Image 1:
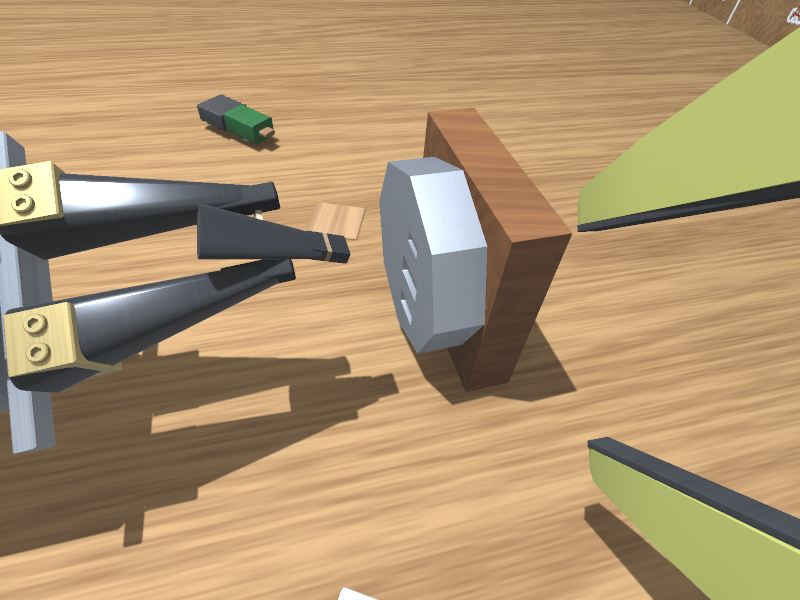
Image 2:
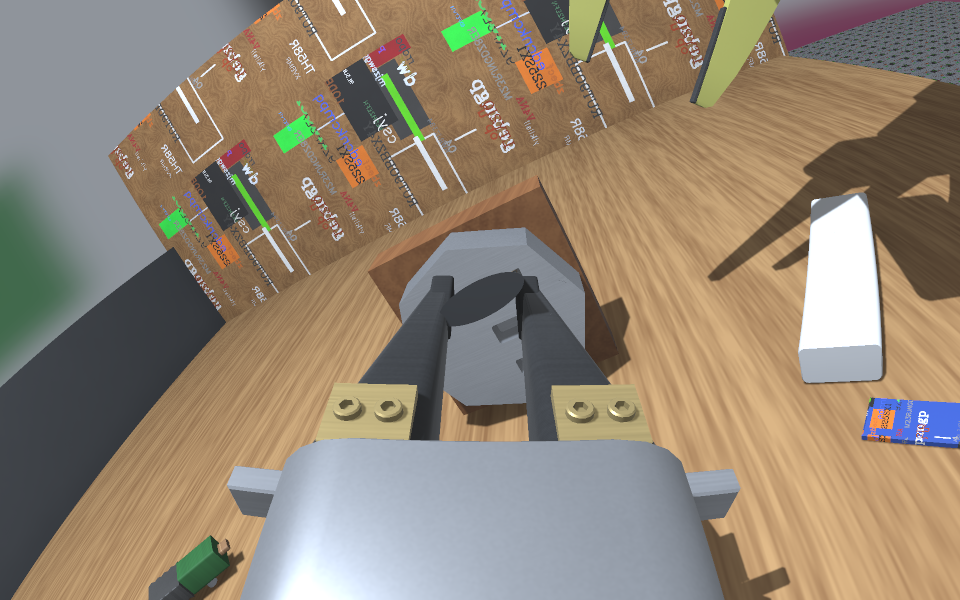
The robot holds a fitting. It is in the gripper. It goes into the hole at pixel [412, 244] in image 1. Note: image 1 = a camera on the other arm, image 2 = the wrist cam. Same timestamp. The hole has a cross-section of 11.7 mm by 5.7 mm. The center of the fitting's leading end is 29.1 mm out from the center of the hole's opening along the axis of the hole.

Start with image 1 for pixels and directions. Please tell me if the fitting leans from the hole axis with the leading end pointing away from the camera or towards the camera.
away
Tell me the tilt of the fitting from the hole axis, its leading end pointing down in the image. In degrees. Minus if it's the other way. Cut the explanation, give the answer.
15
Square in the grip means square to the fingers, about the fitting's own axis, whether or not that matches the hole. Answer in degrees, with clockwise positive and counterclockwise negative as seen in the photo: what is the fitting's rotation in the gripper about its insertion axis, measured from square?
-29°
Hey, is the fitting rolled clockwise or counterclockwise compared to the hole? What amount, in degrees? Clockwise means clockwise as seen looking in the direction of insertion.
counterclockwise, 3 deg
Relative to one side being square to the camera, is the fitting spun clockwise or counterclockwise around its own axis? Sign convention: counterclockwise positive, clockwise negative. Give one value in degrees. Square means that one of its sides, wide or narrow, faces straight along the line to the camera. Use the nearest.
-36
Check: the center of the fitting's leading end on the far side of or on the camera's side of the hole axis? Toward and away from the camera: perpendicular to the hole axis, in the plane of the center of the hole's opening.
camera's side
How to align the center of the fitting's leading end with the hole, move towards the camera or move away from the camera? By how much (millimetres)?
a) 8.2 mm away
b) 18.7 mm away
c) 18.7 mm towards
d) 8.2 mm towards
b
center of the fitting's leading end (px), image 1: (345, 249)
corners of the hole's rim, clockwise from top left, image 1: (408, 229), (417, 248), (416, 259), (407, 239)
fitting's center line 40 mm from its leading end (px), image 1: (223, 233)
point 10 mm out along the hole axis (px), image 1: (388, 247)
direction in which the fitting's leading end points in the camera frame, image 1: [0.88, 0.07, 0.47]
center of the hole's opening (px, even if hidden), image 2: (496, 290)
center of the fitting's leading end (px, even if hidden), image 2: (508, 279)
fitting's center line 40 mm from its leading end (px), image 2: (485, 295)
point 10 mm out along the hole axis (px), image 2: (495, 301)
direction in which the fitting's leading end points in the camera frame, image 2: [0.22, -0.15, 0.96]
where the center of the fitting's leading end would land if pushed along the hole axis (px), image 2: (508, 249)
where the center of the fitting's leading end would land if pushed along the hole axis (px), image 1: (425, 238)
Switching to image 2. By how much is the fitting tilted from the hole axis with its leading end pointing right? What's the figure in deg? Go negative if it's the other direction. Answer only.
10
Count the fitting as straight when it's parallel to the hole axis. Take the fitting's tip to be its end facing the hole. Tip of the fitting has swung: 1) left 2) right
2
